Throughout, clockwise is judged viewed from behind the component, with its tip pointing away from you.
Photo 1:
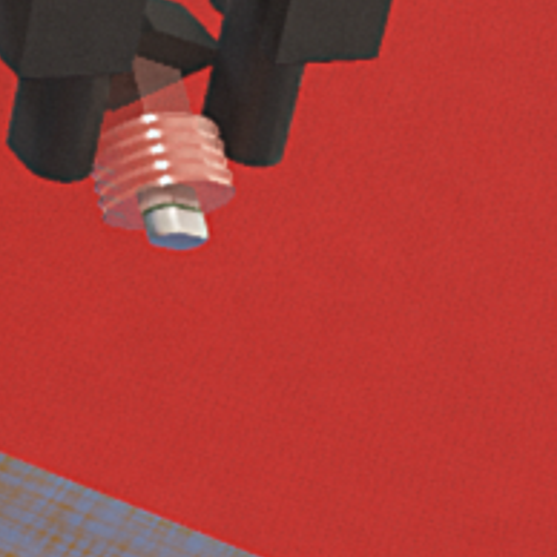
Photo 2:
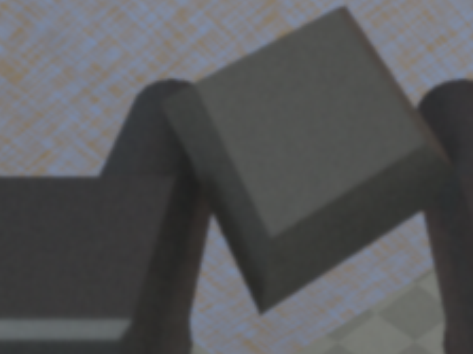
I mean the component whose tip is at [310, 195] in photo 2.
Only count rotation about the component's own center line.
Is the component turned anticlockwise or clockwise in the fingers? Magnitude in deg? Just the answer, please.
anticlockwise, 30.2°
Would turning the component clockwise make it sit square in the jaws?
yes
